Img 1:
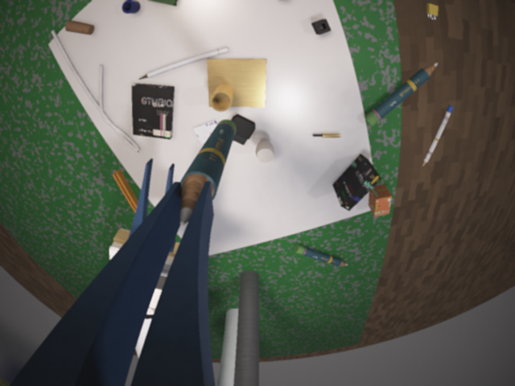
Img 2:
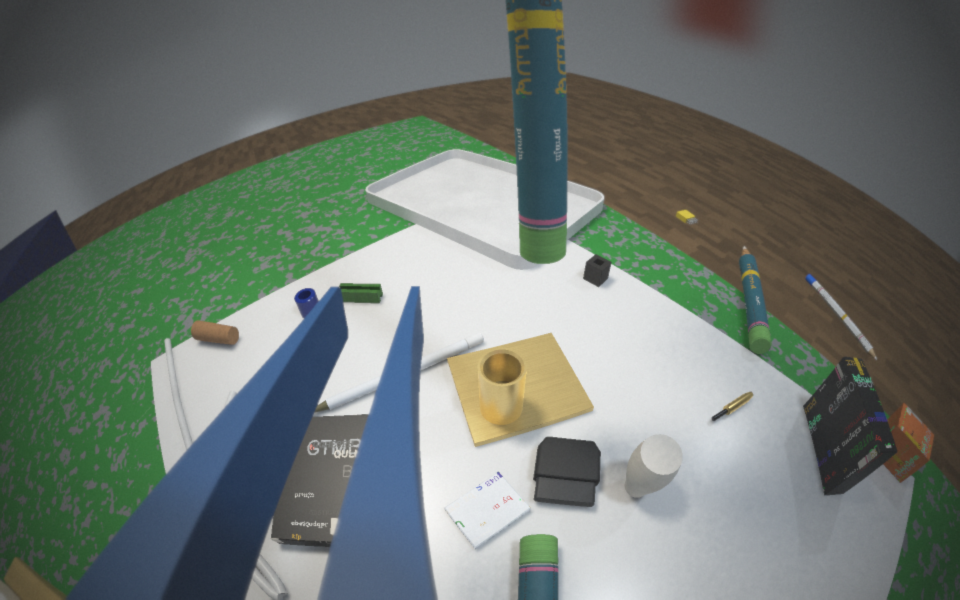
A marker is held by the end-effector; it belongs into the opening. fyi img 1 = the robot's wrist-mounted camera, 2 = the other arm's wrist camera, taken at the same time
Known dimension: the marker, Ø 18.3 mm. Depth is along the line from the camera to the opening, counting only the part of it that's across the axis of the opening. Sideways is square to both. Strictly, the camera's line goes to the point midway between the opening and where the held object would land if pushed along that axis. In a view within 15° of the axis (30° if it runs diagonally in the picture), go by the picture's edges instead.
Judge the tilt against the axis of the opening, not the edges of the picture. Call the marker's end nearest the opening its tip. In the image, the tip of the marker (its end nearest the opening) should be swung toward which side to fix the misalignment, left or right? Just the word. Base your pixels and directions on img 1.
left

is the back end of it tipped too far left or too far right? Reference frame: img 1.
left

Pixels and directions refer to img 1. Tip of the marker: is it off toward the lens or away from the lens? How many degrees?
Away from the lens, 9°

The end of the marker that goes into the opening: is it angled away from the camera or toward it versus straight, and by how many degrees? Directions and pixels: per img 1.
Away from the camera, 9°

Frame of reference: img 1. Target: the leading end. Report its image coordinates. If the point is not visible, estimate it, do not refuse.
[226, 128]

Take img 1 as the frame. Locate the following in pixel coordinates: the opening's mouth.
[220, 101]

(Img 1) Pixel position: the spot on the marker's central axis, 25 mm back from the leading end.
[222, 135]

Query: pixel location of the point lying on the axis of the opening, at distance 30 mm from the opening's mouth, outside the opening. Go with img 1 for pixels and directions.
[216, 110]

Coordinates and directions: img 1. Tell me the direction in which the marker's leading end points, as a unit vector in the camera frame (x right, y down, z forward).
[0.00, -0.48, 0.88]

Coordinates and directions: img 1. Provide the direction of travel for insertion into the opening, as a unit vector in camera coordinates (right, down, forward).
[0.00, -0.62, 0.79]

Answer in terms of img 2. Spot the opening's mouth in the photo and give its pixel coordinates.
[502, 366]

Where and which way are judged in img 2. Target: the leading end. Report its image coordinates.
[542, 254]

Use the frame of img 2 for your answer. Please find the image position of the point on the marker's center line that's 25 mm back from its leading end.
[542, 193]

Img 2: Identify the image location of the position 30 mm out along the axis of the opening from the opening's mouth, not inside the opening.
[503, 325]

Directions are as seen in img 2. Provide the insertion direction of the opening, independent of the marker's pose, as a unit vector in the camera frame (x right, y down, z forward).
[0.03, 0.74, 0.68]

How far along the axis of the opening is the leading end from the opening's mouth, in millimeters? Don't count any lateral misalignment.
69.7 mm

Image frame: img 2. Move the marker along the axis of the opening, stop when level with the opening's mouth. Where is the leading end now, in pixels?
[531, 366]

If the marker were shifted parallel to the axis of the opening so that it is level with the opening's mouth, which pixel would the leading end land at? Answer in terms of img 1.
[233, 105]
